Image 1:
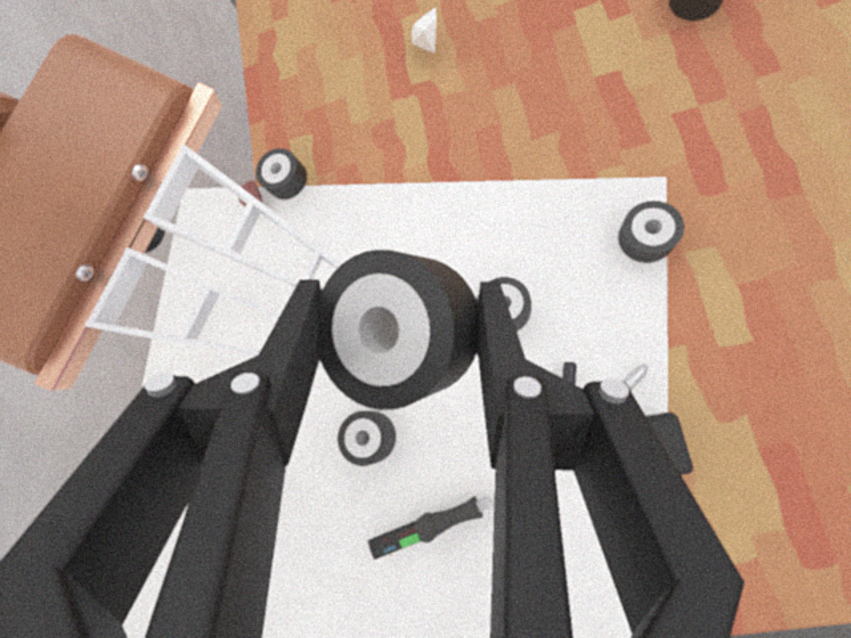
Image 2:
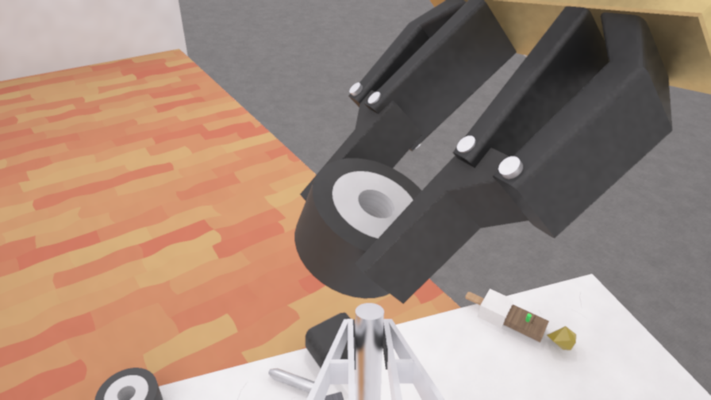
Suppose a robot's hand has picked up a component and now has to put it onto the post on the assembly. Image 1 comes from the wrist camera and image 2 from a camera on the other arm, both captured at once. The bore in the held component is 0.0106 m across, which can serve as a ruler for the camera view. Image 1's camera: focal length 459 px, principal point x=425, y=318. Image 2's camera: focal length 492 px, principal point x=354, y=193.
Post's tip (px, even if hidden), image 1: x=412, y=352
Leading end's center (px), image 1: x=416, y=325
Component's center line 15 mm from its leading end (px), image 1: x=388, y=328
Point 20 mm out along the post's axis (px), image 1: x=413, y=348
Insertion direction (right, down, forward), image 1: [-0.04, 0.13, 0.99]
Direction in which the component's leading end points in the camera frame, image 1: [0.42, -0.03, 0.91]
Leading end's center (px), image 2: x=352, y=247
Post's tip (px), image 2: x=369, y=311
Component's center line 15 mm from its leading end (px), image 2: x=370, y=214
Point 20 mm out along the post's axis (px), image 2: x=370, y=255
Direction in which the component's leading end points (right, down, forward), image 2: [-0.33, 0.69, 0.65]
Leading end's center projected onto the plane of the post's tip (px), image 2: x=352, y=314
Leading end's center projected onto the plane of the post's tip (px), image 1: x=415, y=334
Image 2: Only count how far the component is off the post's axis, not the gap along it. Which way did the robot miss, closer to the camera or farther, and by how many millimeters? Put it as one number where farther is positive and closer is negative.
-1.8 mm
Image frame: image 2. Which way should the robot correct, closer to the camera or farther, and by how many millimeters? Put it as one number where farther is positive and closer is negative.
+1.8 mm
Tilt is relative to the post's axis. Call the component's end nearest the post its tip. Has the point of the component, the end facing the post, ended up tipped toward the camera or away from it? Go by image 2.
Away from it
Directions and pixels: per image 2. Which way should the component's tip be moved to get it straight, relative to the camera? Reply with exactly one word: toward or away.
toward
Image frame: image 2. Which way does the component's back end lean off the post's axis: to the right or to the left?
Right
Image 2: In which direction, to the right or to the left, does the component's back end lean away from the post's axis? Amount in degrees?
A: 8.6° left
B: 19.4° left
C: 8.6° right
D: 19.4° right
D
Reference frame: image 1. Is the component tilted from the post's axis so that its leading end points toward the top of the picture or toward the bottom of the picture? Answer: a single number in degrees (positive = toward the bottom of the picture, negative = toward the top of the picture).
-8.6
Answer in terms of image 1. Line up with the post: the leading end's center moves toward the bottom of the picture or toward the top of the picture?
Down
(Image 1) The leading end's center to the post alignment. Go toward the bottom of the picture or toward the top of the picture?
Down
